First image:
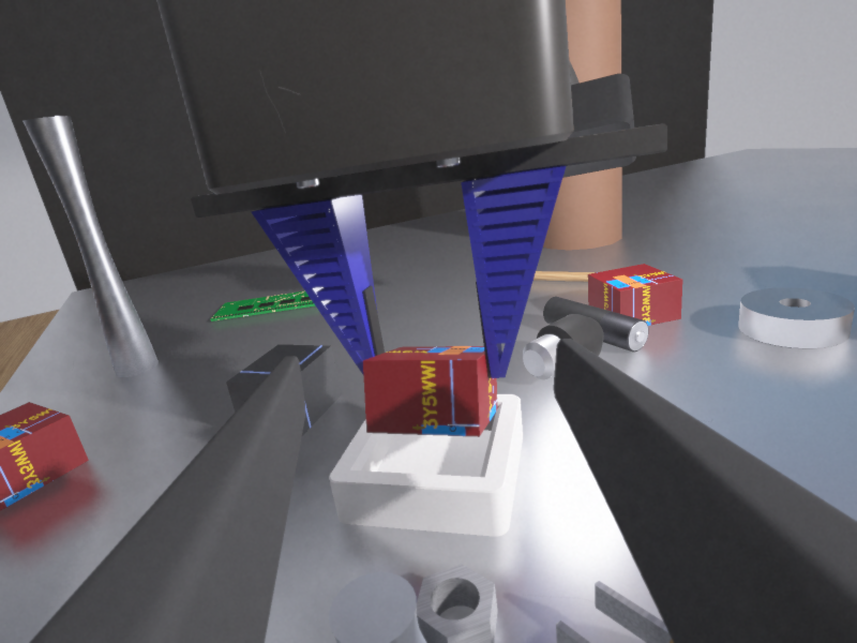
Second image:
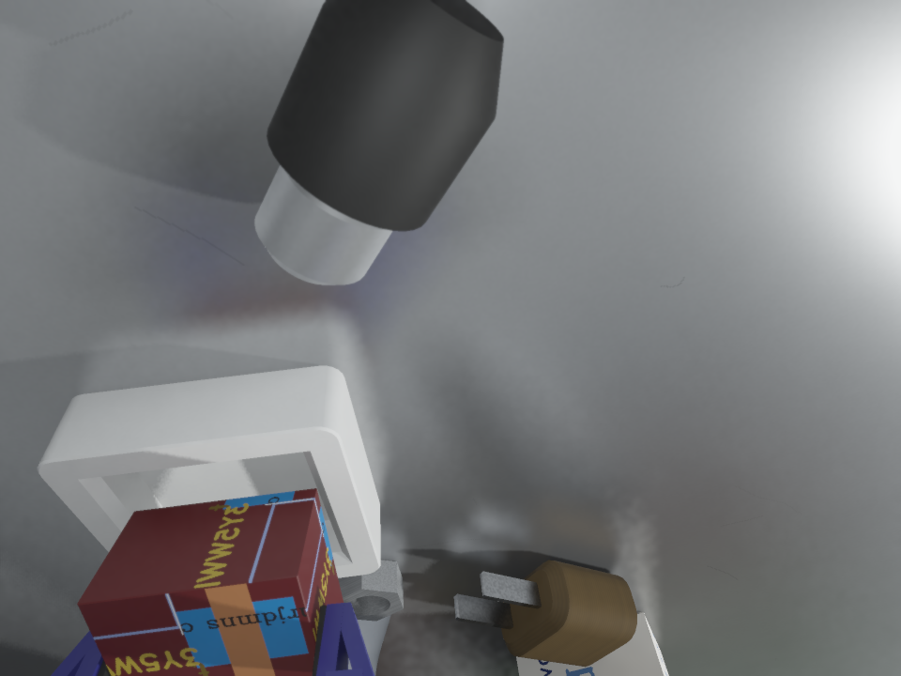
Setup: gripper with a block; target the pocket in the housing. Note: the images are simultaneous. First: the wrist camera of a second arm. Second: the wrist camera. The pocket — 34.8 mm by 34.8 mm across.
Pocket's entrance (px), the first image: (431, 433)
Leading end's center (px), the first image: (436, 420)
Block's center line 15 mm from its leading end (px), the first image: (434, 369)
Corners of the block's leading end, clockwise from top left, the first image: (366, 433), (403, 407), (497, 409), (479, 437)
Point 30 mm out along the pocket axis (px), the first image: (418, 344)
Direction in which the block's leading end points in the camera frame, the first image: [0.04, 1.00, 0.06]
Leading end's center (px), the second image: (247, 567)
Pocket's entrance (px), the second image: (231, 526)
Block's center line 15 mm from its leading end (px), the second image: (224, 637)
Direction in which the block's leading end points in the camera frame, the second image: [-0.07, -0.39, 0.92]
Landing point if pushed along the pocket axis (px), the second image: (253, 533)
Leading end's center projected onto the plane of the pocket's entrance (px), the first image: (439, 440)

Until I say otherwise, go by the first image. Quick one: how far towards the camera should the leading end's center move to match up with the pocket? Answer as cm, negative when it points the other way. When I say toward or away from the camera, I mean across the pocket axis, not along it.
-0.41

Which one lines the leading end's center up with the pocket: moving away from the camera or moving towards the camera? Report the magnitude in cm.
0.41 cm away

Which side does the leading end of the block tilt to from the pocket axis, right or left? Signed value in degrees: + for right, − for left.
-5.7

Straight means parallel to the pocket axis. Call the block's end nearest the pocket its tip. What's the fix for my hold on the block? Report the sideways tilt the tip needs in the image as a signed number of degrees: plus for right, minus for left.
5.7°

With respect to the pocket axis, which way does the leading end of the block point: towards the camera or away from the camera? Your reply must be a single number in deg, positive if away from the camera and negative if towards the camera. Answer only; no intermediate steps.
-17.2

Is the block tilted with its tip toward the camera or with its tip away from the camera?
It's tilted 17.2° with its tip toward the camera.

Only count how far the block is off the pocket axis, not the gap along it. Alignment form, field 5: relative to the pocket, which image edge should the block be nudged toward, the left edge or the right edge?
Left edge

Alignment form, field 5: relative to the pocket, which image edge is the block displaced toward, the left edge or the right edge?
Right edge
